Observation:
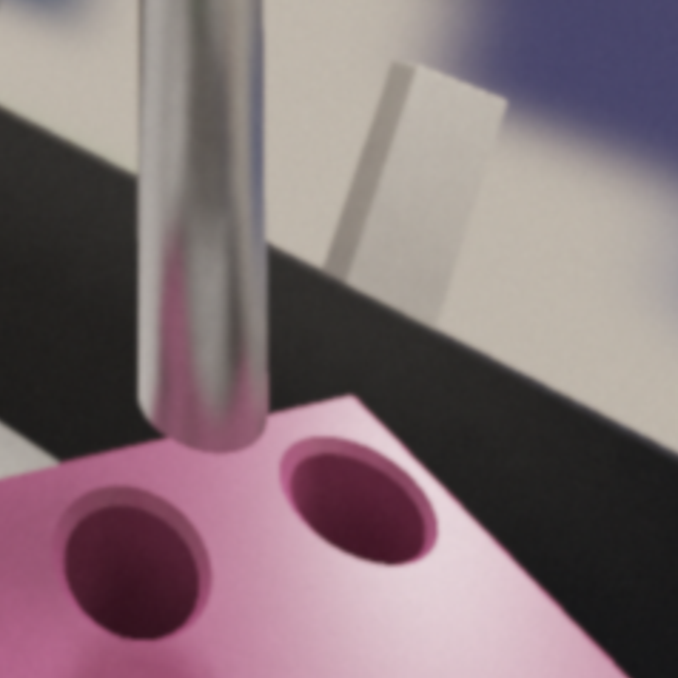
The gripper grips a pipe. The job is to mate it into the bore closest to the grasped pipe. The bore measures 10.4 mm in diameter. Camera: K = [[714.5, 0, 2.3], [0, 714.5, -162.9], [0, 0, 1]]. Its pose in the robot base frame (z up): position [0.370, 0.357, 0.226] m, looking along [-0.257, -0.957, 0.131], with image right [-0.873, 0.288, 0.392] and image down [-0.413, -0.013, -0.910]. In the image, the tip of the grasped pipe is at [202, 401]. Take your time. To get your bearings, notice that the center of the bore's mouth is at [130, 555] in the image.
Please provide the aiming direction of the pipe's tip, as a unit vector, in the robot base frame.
[-0.41, 0.00, -0.91]
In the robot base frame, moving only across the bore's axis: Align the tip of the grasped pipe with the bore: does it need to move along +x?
Yes
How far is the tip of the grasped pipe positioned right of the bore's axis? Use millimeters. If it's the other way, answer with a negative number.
6
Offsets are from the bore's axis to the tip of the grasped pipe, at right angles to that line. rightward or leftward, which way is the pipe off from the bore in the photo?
rightward
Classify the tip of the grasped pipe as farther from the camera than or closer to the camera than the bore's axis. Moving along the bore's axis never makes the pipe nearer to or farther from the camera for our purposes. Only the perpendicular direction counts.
Farther
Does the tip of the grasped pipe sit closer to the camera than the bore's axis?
No
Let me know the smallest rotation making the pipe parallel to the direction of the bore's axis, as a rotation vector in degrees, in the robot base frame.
[0, 0, 0]
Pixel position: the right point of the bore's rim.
[199, 570]
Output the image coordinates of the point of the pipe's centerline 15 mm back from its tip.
[200, 212]
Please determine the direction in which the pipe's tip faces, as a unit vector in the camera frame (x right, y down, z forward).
[0.00, 1.00, -0.01]
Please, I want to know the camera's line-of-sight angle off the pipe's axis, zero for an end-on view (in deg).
53
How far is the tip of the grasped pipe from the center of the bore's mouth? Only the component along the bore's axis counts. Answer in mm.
11 mm
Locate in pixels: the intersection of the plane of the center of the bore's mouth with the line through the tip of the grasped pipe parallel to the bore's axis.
[203, 537]
